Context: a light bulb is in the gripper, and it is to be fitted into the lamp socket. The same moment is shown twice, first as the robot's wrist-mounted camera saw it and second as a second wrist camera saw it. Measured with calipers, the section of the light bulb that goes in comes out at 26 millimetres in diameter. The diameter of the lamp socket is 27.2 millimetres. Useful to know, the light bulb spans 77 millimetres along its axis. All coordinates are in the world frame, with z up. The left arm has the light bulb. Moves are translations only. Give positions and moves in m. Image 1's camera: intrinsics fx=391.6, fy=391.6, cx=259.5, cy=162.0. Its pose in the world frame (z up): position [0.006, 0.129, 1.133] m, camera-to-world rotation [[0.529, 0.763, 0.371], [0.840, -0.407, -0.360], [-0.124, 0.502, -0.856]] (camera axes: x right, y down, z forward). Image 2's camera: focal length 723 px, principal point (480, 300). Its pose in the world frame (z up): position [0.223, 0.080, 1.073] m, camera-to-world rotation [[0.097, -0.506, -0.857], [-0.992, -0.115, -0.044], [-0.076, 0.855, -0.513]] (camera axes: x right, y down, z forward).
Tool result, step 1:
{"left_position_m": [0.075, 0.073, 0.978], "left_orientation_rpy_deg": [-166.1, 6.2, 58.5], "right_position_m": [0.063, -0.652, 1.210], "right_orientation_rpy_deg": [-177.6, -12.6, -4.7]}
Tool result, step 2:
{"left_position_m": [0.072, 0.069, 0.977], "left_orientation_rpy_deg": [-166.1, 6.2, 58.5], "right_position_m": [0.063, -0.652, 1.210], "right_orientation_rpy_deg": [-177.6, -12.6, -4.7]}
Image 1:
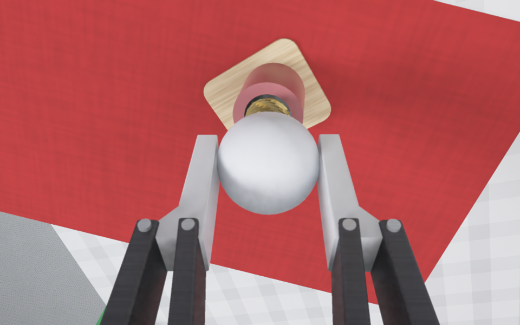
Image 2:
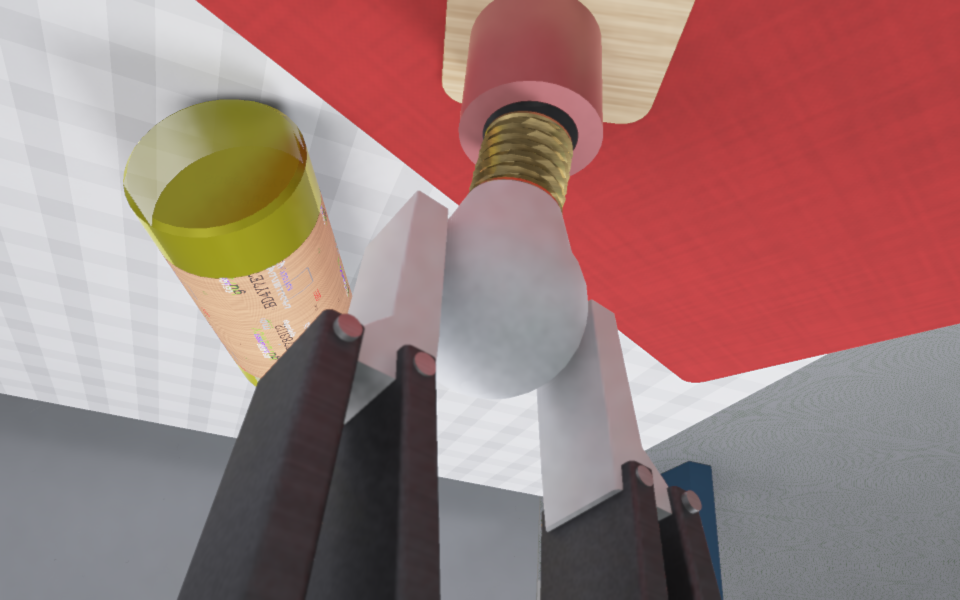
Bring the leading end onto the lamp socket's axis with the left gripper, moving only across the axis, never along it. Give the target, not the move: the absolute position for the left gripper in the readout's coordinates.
[0.072, 0.069, 0.977]
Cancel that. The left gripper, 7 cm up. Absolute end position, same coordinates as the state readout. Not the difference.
[0.072, 0.069, 1.047]
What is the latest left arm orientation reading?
[-166.1, 6.2, 58.5]
